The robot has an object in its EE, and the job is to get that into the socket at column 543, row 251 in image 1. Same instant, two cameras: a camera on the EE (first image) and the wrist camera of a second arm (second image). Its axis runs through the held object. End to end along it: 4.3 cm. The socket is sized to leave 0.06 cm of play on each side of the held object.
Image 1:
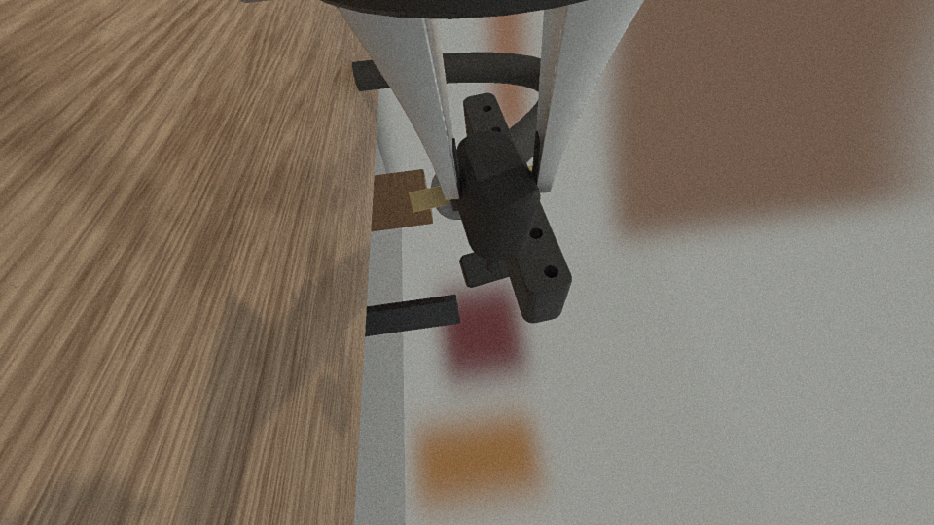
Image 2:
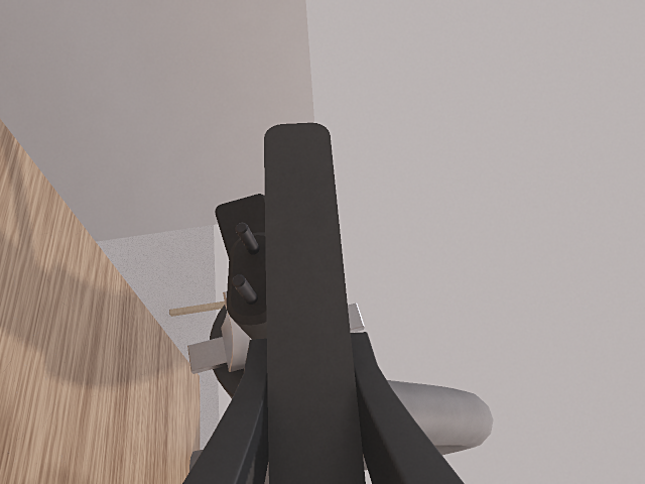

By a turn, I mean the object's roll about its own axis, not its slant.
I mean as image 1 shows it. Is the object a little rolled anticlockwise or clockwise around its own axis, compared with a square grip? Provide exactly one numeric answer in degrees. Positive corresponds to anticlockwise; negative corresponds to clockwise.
14
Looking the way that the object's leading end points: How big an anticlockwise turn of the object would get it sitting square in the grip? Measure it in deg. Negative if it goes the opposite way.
-14
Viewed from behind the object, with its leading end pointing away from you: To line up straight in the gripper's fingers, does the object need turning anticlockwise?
no
